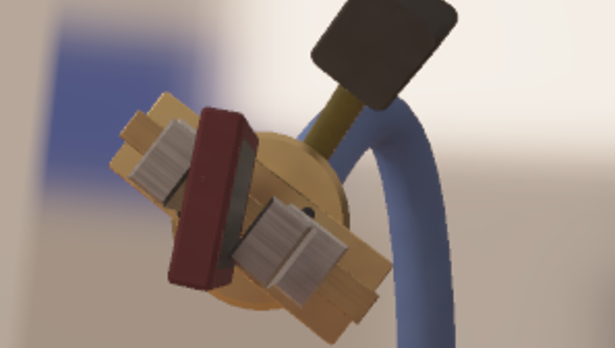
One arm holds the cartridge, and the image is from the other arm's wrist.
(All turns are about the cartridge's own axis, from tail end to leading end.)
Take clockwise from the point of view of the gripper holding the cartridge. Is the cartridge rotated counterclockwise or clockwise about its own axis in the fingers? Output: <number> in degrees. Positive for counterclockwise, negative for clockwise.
-26

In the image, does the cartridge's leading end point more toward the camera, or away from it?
Toward

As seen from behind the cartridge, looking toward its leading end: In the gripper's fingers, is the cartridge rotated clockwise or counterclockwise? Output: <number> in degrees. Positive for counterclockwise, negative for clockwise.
-26
